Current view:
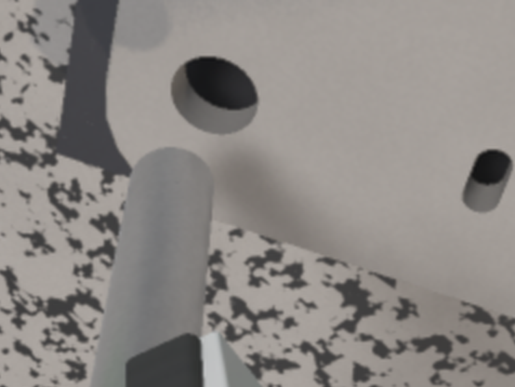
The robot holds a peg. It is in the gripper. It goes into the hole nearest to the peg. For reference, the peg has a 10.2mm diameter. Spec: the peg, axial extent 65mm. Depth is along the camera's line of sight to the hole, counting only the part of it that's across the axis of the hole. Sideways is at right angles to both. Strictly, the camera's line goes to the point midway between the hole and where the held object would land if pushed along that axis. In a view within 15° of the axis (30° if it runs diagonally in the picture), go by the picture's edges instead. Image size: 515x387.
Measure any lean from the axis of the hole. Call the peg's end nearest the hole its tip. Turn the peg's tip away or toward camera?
toward

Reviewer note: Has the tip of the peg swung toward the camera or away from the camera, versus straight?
The tip has swung 13° away from the camera.

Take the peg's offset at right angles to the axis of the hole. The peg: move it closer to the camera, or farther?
Closer

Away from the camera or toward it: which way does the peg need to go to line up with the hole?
toward

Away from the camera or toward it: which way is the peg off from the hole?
away

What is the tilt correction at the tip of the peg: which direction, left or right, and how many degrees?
Right, 9°

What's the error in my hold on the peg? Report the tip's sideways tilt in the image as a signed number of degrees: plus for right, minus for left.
-9°
